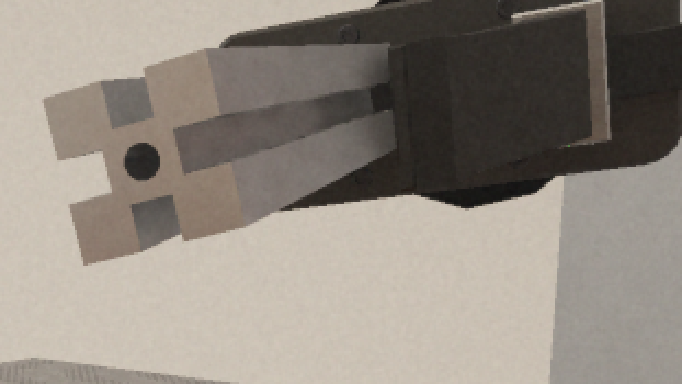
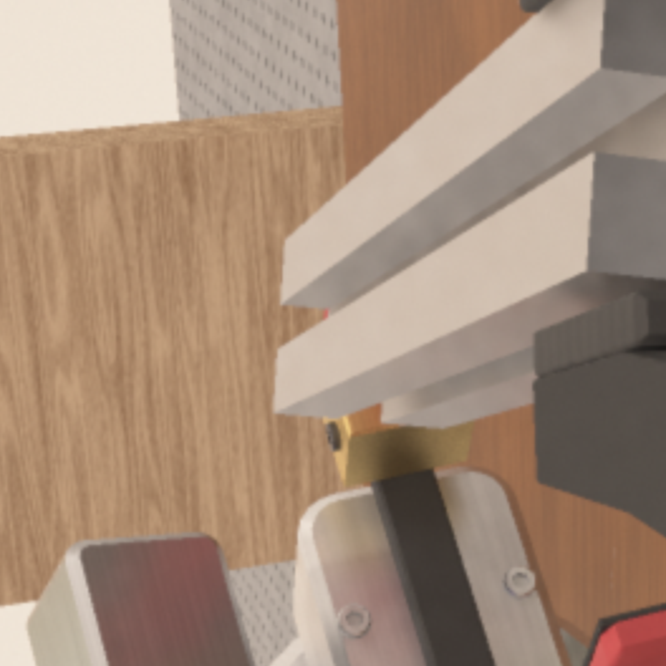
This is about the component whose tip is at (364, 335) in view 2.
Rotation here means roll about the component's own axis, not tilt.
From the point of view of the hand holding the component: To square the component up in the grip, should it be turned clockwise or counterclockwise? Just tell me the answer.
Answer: Counterclockwise
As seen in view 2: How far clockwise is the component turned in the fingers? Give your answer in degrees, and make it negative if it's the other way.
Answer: 6
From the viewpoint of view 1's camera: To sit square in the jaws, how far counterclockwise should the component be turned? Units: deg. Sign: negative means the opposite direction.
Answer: -6
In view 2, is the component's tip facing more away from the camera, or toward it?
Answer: Away
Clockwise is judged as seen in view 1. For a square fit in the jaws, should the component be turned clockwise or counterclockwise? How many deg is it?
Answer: Clockwise, 6°
